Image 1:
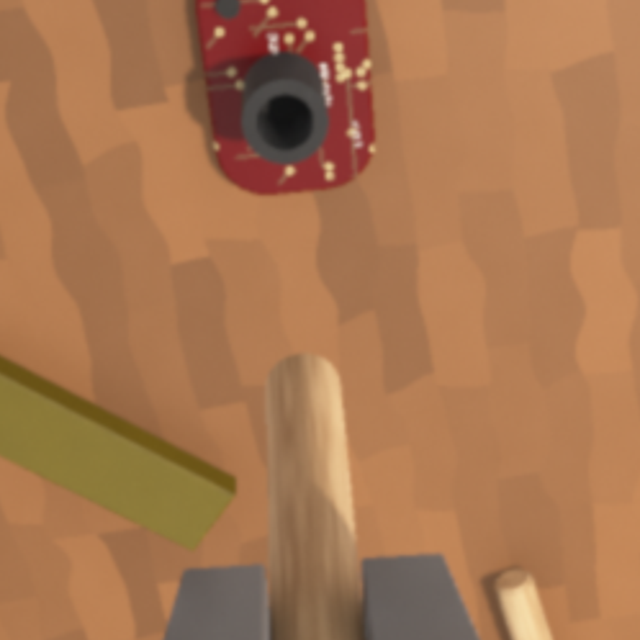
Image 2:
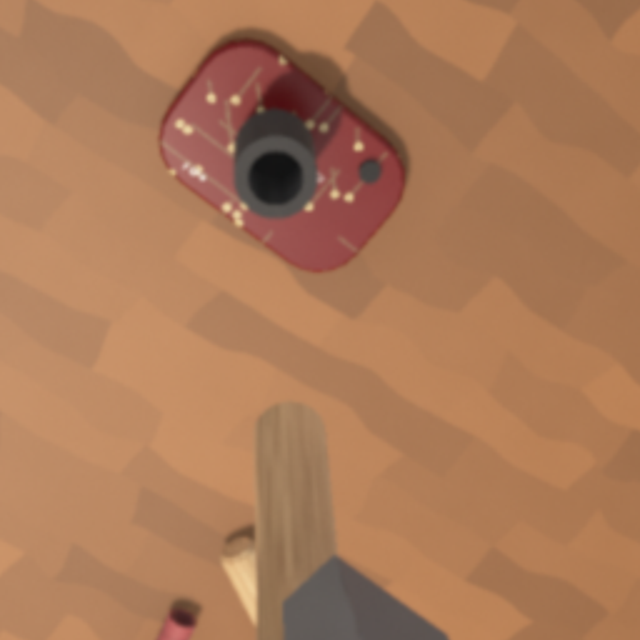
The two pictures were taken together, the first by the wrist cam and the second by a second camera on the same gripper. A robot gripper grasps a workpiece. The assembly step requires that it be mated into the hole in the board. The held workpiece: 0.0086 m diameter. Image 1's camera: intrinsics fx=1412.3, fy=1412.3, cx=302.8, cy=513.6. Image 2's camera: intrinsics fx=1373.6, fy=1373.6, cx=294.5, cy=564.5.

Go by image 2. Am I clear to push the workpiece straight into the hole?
Yes. It's lined up and straight, so push it straight in.
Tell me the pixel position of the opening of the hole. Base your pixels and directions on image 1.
(285, 122)
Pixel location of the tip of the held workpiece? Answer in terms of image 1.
(302, 381)
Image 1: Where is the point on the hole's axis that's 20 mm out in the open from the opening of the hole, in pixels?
(288, 168)
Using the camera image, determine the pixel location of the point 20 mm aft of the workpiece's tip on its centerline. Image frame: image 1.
(308, 477)
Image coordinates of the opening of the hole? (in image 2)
(275, 178)
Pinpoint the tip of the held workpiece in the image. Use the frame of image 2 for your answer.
(289, 429)
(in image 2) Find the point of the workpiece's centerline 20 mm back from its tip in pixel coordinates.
(294, 522)
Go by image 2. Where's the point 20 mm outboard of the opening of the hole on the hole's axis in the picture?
(278, 222)
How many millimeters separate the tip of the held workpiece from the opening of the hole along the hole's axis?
86 mm
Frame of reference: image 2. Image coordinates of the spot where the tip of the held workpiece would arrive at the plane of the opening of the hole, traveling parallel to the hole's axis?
(274, 179)
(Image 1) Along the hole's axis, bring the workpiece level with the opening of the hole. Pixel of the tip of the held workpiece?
(286, 122)
